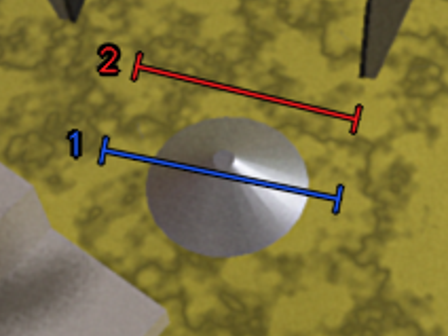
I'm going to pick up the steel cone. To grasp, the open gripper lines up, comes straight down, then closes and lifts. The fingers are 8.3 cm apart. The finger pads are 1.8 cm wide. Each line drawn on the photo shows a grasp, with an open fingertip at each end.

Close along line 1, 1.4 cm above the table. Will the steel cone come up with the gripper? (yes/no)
no
